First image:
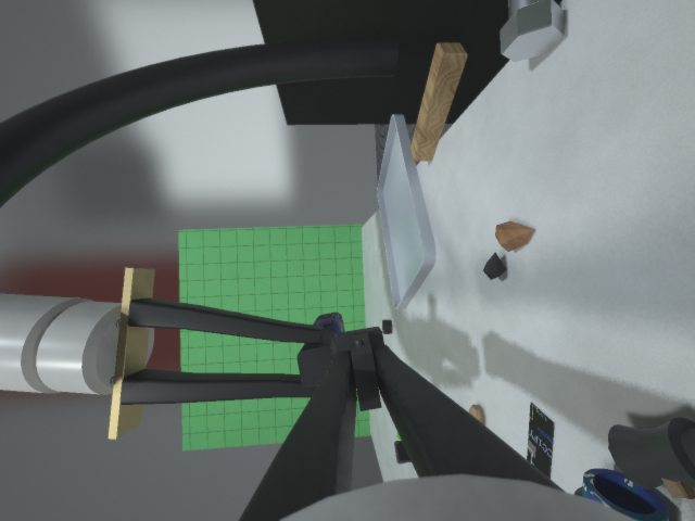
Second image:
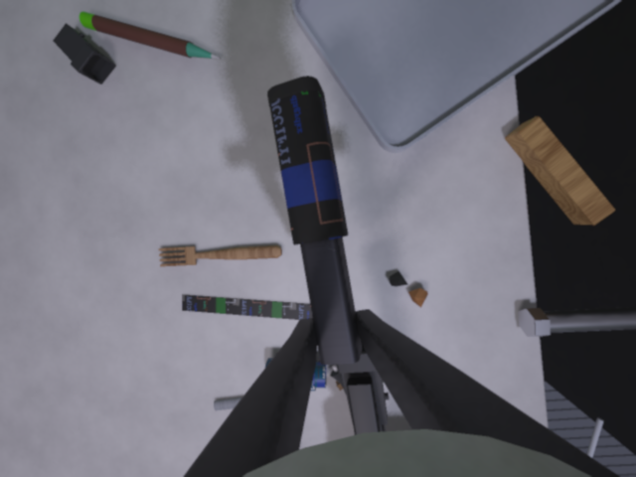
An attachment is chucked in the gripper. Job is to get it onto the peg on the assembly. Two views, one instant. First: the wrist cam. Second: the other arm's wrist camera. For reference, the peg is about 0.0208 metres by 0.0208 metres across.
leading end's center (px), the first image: [360, 352]
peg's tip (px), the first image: [316, 366]
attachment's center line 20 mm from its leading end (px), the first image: [362, 362]
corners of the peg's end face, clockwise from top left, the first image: [295, 352], [331, 344], [338, 381], [302, 388]
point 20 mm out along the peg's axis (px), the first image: [312, 378]
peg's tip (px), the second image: [341, 354]
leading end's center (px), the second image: [357, 344]
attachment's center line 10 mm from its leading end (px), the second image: [359, 360]
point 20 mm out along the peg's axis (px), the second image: [348, 391]
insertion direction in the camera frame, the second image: [-0.17, -0.99, 0.02]
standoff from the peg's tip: 6.2 mm
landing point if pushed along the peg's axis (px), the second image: [355, 335]
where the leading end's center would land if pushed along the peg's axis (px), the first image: [360, 349]

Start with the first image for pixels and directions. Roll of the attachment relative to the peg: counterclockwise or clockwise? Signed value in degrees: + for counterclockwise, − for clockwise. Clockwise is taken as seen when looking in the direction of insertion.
-2

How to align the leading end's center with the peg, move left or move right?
left

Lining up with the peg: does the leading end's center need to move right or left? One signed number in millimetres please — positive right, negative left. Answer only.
-24.9

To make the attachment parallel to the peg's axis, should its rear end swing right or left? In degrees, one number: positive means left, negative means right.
0

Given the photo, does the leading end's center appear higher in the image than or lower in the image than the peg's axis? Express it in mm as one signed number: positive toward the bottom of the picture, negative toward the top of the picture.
-9.4

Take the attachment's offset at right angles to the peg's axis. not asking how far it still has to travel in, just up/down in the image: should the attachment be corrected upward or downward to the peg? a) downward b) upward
a

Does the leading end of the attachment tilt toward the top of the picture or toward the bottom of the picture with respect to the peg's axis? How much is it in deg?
0°
